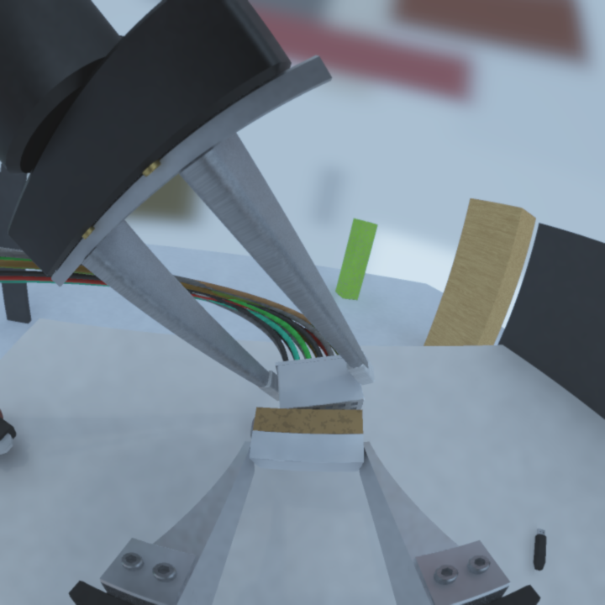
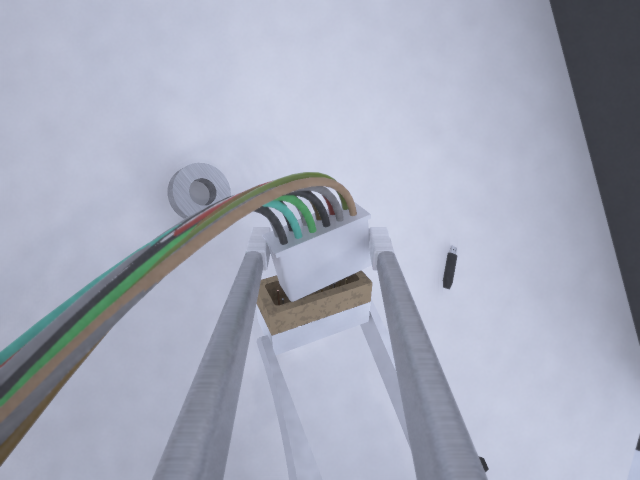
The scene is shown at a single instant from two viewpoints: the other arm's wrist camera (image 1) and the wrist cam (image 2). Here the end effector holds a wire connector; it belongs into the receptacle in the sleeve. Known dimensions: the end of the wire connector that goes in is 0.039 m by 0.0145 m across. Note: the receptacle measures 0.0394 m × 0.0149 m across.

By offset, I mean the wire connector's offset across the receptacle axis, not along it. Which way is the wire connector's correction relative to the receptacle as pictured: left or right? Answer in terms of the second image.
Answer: Left
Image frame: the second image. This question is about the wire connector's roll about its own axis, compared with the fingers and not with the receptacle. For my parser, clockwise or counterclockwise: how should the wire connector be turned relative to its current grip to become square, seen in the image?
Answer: clockwise
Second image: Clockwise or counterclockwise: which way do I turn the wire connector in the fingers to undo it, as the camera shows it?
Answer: clockwise
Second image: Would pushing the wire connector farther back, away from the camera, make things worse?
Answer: Yes
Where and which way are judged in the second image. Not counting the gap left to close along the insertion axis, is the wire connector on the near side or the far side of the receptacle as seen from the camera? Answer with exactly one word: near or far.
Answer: far
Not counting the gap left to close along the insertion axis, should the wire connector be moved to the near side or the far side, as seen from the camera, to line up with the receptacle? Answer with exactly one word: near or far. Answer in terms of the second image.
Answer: near
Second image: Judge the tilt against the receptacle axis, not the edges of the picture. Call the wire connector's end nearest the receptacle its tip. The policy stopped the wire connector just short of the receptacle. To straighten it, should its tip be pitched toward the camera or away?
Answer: Its tip should be pitched toward the camera.
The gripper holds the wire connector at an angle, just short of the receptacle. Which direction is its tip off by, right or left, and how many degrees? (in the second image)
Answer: Right, 9 degrees
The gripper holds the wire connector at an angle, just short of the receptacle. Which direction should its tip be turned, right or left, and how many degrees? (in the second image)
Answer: Left, 9 degrees
